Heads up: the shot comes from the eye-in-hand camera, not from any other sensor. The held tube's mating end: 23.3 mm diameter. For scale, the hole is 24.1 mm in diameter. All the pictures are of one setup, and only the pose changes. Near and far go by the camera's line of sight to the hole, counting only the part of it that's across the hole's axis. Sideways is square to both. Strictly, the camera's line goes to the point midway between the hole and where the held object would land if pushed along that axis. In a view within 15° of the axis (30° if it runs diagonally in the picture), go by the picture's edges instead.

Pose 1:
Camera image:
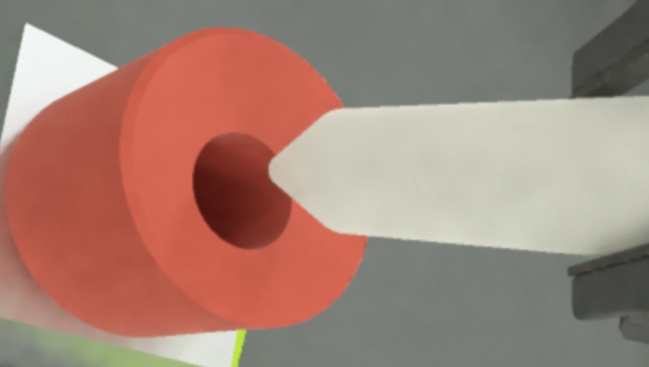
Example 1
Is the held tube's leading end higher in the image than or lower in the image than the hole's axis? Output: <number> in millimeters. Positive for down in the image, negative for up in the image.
-2.1
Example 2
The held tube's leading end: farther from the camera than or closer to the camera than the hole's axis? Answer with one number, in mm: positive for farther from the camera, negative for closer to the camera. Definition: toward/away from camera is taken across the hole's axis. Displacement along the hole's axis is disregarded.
6.0
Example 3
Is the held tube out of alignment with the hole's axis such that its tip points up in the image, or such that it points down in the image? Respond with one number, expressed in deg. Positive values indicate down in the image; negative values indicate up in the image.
-10
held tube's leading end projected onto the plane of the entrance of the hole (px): (264, 175)

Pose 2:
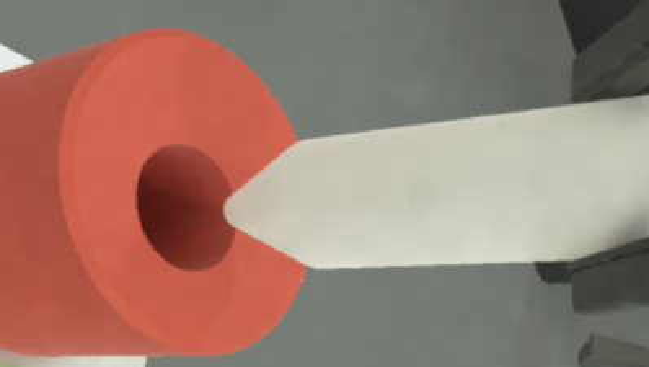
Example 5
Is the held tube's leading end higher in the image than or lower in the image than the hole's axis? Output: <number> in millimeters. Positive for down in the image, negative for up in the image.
1.7
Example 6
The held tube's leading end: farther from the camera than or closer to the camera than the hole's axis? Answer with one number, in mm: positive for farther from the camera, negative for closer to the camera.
8.1
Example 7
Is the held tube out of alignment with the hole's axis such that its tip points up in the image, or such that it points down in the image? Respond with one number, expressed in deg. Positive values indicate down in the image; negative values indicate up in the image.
-2
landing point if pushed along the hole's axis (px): (222, 213)

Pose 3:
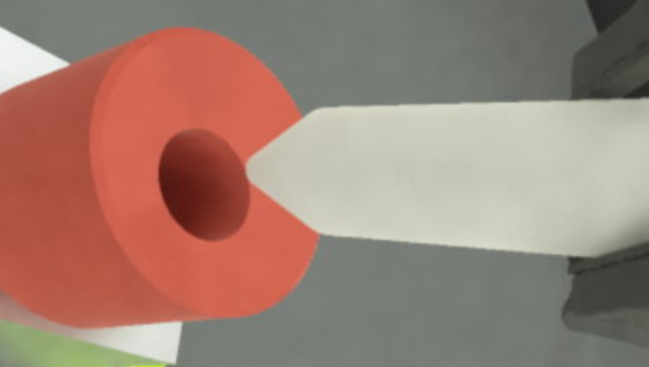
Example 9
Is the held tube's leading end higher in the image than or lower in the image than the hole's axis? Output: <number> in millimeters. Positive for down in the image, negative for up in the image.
-0.8
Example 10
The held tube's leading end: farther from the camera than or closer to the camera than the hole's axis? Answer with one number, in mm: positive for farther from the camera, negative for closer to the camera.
-1.9
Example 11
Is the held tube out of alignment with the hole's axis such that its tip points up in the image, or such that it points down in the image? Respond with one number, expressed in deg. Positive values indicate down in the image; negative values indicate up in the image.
-9
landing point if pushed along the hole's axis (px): (198, 183)

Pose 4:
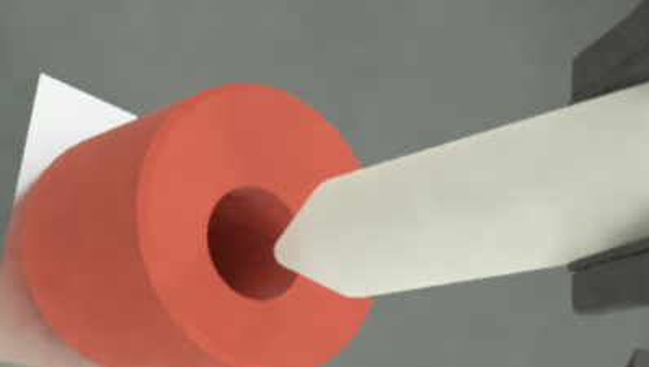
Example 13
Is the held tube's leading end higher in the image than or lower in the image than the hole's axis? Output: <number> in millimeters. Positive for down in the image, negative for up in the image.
2.9
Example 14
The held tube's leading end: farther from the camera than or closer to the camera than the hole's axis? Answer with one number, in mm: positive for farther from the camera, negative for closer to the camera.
2.8
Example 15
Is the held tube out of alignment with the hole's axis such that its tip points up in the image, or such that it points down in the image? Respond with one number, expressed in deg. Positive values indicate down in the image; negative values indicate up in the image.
2
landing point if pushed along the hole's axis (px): (270, 255)

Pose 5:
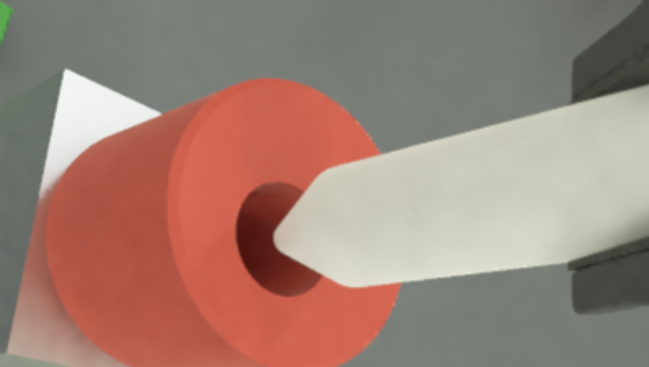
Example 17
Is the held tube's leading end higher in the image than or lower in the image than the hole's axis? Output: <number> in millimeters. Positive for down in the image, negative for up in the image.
0.0
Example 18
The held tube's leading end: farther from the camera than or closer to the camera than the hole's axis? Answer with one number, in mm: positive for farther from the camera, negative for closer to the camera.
0.0
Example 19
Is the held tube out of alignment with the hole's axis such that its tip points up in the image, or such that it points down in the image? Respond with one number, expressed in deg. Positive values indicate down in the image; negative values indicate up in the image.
0
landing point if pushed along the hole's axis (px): (285, 239)
